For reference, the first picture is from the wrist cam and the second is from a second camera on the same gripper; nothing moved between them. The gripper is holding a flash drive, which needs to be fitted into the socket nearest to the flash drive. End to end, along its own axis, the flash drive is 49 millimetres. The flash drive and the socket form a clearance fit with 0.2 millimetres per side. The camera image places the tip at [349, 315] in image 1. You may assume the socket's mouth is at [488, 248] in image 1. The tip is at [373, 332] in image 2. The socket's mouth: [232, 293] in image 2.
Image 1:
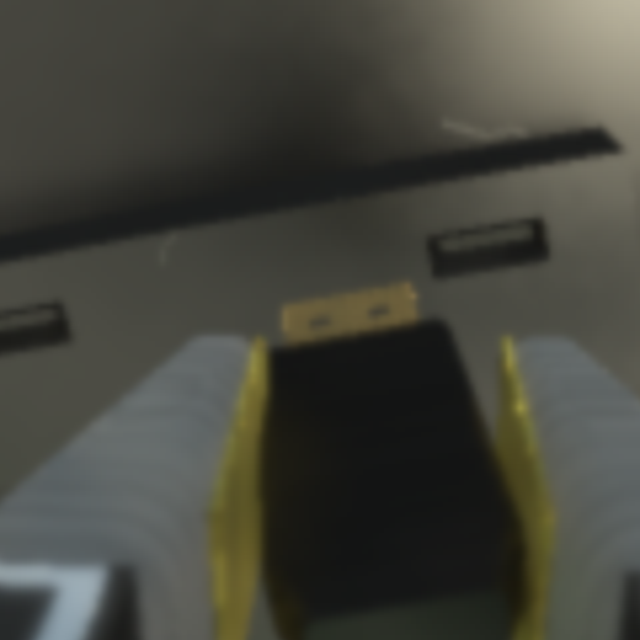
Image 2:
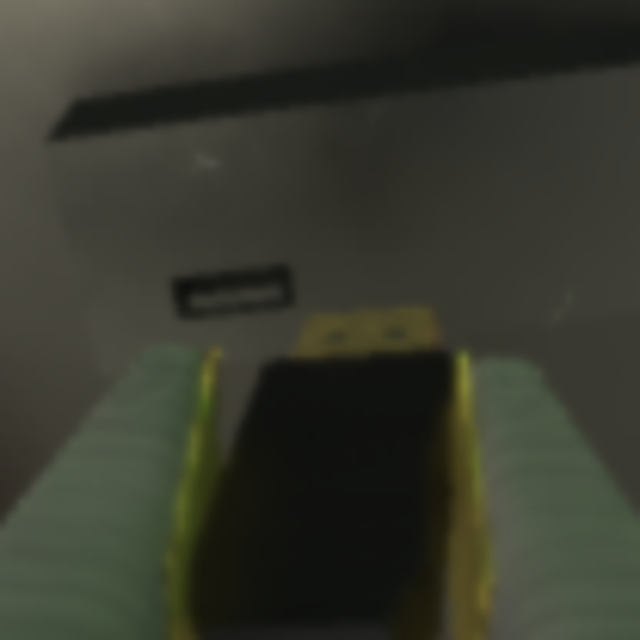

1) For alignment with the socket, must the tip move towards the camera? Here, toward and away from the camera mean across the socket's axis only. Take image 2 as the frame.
no

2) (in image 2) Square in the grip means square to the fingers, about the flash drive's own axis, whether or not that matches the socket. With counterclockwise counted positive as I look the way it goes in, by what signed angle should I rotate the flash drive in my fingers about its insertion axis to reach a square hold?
-9°

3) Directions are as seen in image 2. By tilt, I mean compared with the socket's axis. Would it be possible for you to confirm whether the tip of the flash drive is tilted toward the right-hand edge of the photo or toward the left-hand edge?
It is tilted toward the right-hand edge.

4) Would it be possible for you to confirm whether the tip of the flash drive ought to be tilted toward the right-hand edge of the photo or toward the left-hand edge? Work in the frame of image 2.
It ought to be tilted toward the left-hand edge.

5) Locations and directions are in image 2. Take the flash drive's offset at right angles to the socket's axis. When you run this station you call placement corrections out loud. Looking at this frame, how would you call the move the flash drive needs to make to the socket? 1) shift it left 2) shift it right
1

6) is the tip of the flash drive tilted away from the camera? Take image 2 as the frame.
yes
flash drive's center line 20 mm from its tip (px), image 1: [367, 412]
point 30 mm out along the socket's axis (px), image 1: [522, 355]
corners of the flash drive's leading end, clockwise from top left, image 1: [282, 305], [408, 281], [415, 325], [290, 348]
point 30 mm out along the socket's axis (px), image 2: [197, 450]
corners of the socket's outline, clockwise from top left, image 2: [168, 278], [289, 263], [297, 307], [177, 321]
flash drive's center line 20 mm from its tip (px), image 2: [350, 435]
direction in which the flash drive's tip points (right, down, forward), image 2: [0.12, -0.35, 0.93]
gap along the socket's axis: 13 mm
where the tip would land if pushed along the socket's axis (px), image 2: [374, 274]
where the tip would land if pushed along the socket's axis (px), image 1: [351, 273]
